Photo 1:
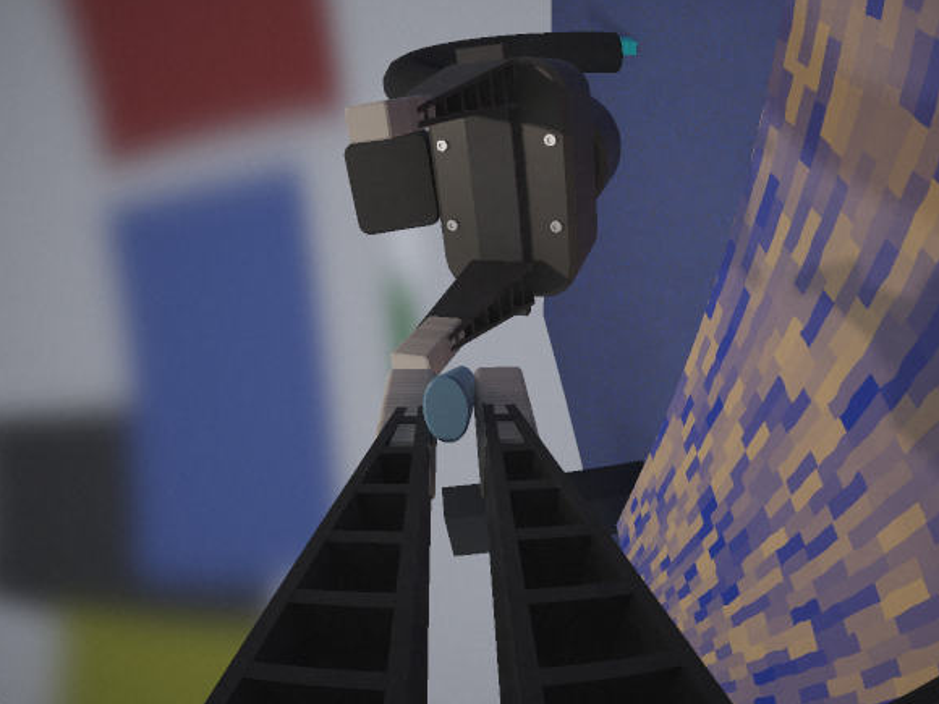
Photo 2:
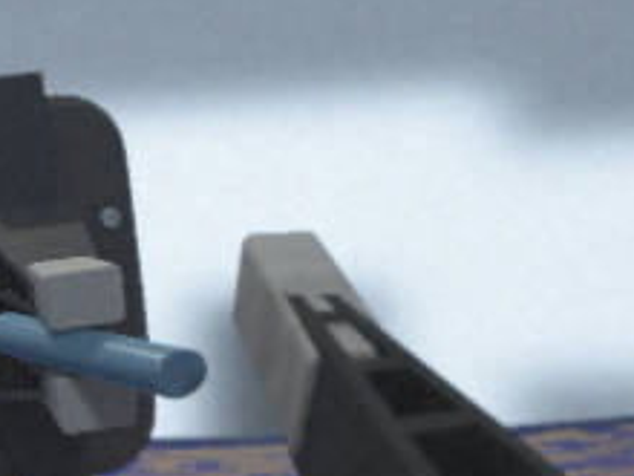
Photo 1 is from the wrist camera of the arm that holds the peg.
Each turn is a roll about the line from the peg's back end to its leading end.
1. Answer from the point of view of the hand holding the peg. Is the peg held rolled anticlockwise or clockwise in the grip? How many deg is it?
5° anticlockwise

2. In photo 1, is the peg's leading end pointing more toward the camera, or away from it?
away

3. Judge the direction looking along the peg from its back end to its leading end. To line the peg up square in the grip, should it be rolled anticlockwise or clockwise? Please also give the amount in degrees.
5° clockwise
